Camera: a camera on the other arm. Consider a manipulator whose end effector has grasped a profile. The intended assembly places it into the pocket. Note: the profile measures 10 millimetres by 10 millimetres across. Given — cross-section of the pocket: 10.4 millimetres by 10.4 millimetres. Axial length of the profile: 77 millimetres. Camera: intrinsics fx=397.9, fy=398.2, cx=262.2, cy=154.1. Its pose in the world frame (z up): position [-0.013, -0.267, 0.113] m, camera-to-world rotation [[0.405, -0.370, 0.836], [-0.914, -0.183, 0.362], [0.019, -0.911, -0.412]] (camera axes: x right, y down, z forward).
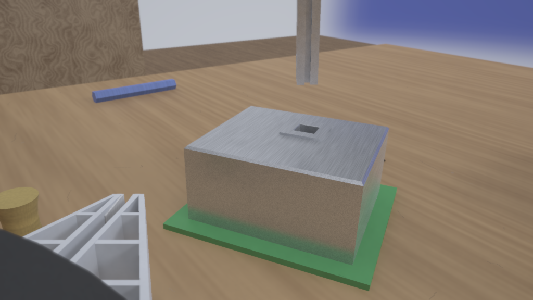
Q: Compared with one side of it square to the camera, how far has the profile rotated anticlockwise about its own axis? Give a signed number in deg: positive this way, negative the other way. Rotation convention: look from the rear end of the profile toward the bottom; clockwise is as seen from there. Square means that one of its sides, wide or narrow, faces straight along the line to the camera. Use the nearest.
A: 4
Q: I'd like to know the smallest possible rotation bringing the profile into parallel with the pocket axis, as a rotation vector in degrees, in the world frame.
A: [0, 8, 0]
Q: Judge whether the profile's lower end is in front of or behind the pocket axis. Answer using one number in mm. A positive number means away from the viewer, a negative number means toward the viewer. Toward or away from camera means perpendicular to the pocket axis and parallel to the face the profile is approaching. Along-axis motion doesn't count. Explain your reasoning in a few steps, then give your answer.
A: Bottom at (306, 80), pocket at (306, 128)
Gap along the axis ≈ 22.7 mm
Pushed straight in, it lands at (303, 124)
Its miss has a component of 3.7 px away from the viewer
Scale that way ≈ 0.68 px/mm
Offset = 3.7 / 0.68 = 5.4 mm
Answer: 5.4
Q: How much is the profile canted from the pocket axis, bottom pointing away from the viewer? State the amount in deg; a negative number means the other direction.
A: 8
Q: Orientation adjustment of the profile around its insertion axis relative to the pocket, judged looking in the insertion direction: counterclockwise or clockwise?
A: clockwise
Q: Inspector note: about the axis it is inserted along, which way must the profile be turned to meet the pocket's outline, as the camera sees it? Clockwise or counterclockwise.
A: clockwise
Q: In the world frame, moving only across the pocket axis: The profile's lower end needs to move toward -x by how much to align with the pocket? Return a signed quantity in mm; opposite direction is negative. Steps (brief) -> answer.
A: Move to the right ≈ 1.6 mm, along [0.29, -0.96, 0.00]
Move away from the viewer ≈ -5.4 mm, along [0.96, 0.29, 0.00]
x: 1.6 × 0.29 + -5.4 × 0.96 = -4.7 mm
Answer: 4.7
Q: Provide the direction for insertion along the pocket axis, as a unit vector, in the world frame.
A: [0.00, 0.00, -1.00]
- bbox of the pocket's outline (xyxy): [293, 123, 319, 133]
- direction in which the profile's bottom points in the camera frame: [0.04, 0.85, 0.53]
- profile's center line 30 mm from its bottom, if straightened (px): (310, 16)
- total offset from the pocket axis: 5.6 mm
